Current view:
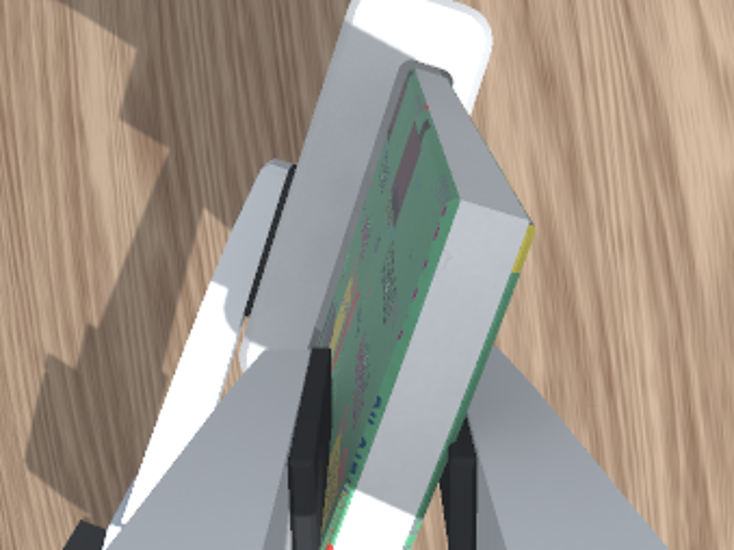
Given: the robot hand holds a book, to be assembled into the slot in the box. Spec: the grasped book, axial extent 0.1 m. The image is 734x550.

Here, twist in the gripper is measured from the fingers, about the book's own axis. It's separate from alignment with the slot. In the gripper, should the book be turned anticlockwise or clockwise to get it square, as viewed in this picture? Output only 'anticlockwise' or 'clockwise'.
anticlockwise

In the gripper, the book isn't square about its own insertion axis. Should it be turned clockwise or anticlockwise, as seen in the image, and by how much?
anticlockwise, 19°

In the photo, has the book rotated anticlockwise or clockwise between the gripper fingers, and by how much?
It has rotated 19° clockwise between the fingers.

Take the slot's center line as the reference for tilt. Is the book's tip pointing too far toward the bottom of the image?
No

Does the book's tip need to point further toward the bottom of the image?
Yes
